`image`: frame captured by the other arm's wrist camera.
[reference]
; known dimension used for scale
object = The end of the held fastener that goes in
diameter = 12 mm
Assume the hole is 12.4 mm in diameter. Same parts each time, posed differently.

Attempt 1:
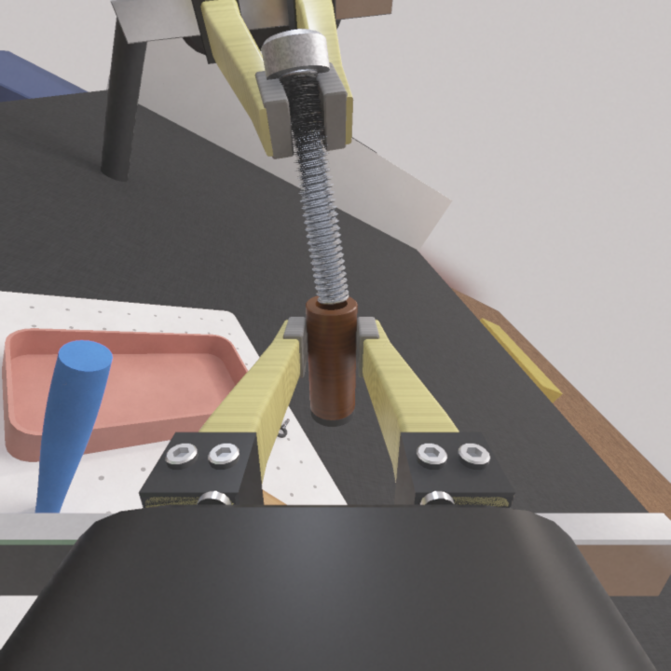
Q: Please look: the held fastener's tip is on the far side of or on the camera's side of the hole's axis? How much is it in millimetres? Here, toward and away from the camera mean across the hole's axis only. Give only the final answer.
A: camera's side, 4.3 mm

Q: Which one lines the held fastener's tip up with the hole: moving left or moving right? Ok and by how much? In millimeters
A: left, 0.8 mm

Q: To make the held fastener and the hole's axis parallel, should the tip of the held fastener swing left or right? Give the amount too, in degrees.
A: left, 8 degrees
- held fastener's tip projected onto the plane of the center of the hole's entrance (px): [333, 308]

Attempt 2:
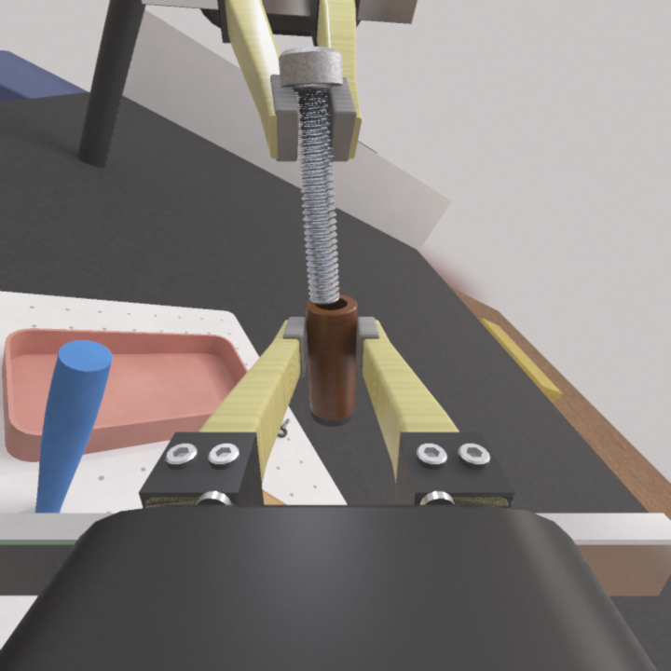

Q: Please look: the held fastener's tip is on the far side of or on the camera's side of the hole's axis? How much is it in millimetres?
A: far side, 3.5 mm

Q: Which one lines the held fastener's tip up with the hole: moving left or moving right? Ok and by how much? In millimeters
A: right, 2.7 mm

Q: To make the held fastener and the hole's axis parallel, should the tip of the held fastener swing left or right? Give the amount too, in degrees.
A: left, 2 degrees
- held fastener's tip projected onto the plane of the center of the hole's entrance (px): [324, 299]

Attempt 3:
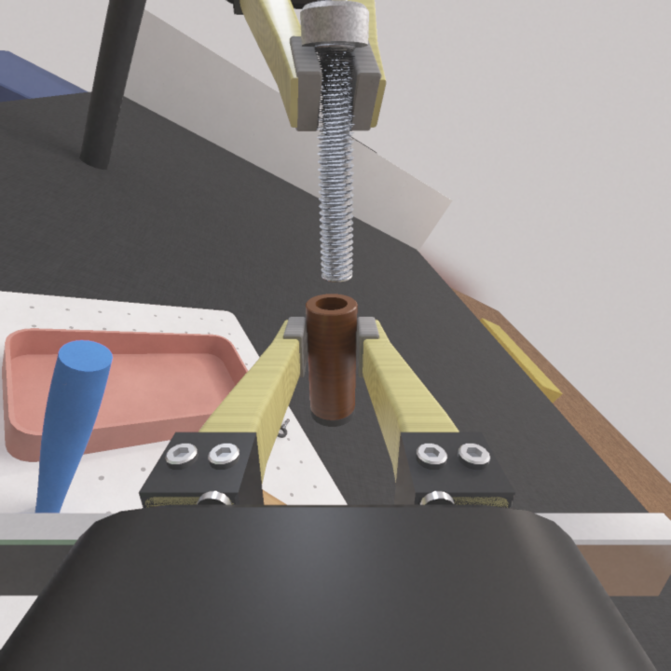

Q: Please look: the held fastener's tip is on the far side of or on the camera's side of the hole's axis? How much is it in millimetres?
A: far side, 3.6 mm

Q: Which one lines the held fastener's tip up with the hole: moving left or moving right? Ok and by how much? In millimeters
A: left, 2.2 mm

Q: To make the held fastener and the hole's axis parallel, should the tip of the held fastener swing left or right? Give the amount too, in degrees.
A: 0 degrees
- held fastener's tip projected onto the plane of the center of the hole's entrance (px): [337, 299]

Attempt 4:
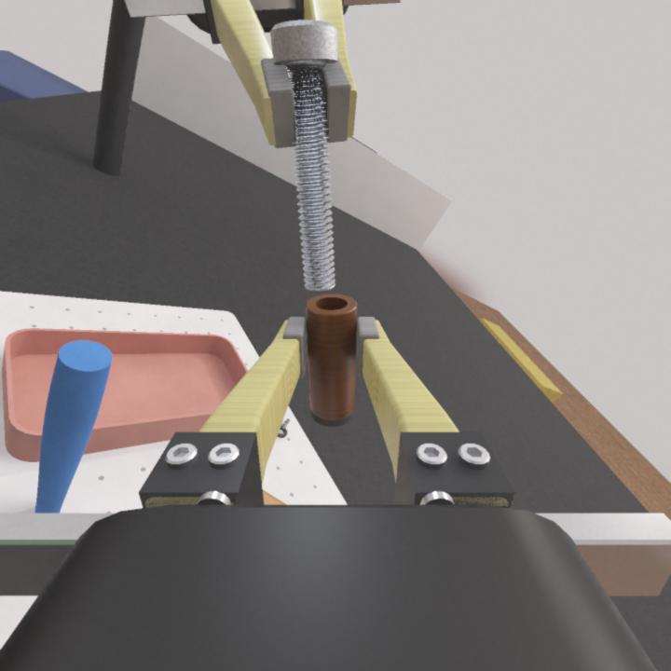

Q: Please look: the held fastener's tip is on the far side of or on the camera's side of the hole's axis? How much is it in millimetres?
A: far side, 3.5 mm

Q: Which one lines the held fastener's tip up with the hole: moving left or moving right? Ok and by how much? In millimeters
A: right, 4.3 mm

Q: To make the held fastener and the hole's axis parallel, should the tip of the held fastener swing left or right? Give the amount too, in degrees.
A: left, 2 degrees
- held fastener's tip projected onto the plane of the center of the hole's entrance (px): [320, 300]

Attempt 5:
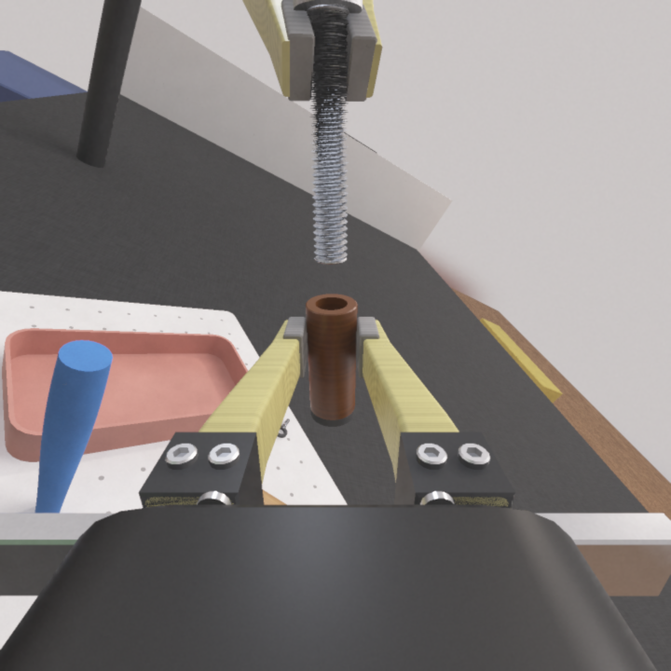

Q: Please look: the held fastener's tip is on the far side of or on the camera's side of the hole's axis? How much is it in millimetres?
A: 0.0 mm

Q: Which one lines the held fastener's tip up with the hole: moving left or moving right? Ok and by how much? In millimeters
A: 0.0 mm

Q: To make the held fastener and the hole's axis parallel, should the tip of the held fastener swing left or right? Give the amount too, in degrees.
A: 0 degrees
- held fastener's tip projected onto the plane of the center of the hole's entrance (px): [331, 303]

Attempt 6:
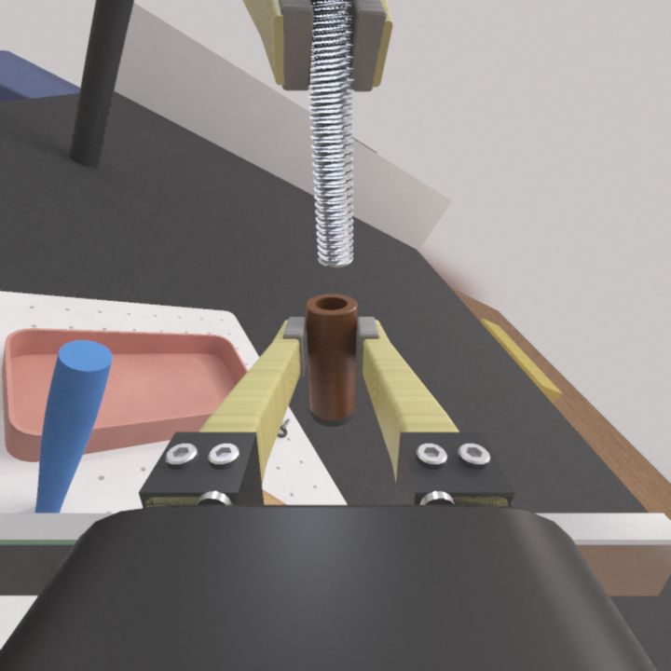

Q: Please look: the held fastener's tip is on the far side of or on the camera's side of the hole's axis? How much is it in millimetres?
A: camera's side, 8.4 mm

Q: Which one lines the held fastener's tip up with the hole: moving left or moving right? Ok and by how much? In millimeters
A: left, 1.7 mm

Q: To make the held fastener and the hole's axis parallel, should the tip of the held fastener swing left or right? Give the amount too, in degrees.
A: left, 1 degree
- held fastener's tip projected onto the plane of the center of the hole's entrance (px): [336, 312]

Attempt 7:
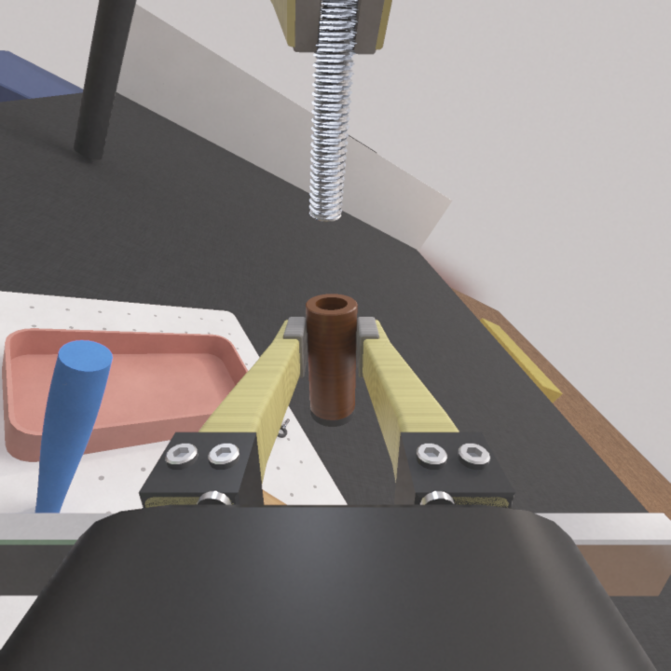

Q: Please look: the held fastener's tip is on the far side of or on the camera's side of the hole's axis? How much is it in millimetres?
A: far side, 10.1 mm

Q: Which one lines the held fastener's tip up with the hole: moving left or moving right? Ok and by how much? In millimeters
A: right, 1.8 mm

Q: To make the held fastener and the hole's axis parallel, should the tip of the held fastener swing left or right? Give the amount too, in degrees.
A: right, 4 degrees
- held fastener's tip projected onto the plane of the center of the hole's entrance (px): [326, 293]

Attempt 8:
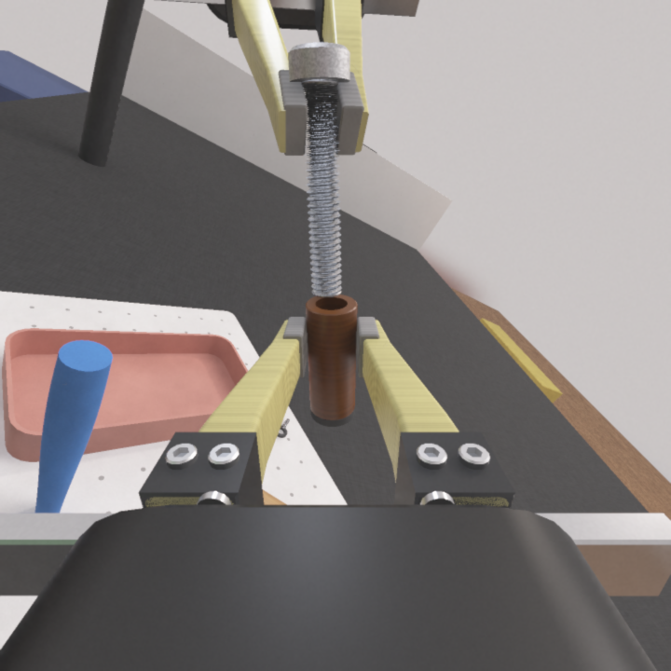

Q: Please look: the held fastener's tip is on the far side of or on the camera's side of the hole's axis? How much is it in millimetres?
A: far side, 6.3 mm

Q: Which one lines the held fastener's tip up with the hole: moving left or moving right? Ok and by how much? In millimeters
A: right, 1.7 mm

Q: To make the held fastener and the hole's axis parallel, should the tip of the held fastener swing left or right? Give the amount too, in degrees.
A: left, 1 degree
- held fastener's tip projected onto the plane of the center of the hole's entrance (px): [326, 297]
